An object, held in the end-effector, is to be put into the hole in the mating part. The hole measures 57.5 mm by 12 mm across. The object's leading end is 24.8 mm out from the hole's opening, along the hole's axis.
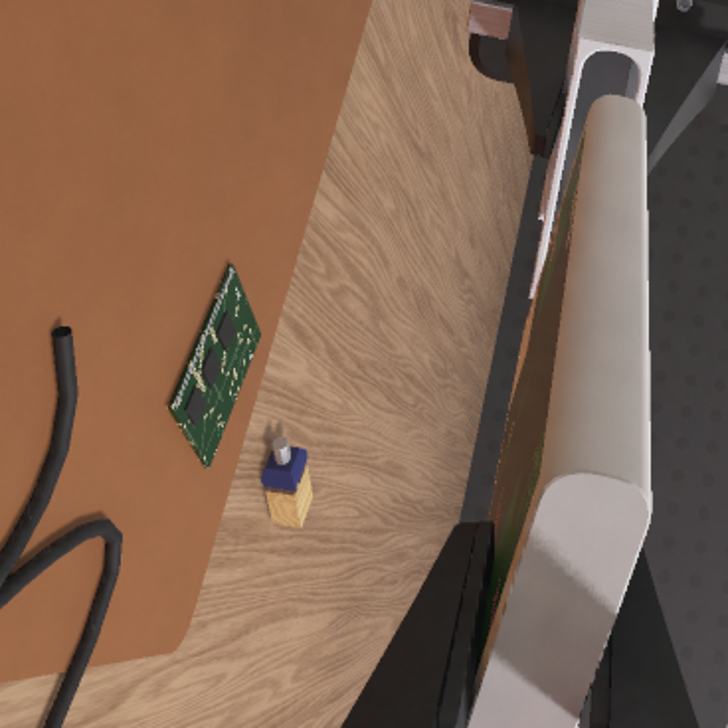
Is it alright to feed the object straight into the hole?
Not yet. Twist the object 5° anticlockwise, as seen from its back end. Then push it straight in.

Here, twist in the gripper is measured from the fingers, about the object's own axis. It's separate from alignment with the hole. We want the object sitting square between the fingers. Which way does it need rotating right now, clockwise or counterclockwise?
It needs rotating counterclockwise, by 15°.
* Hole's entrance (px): [589, 178]
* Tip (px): [582, 229]
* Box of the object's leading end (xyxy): [523, 95, 645, 353]
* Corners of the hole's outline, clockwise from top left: [586, 46], [643, 57], [592, 300], [538, 291]
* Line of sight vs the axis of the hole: 23°
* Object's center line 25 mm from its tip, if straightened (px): [575, 293]
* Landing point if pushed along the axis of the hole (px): [588, 178]
